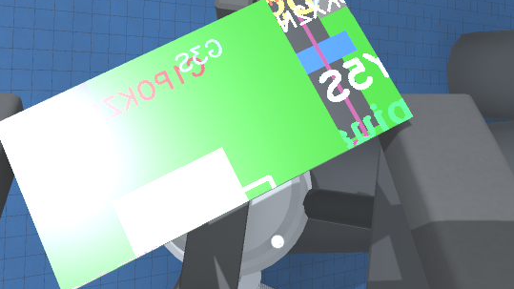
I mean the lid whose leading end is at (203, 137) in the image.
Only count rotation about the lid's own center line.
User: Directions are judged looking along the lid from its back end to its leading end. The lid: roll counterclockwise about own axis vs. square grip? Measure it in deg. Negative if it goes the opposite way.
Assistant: +26
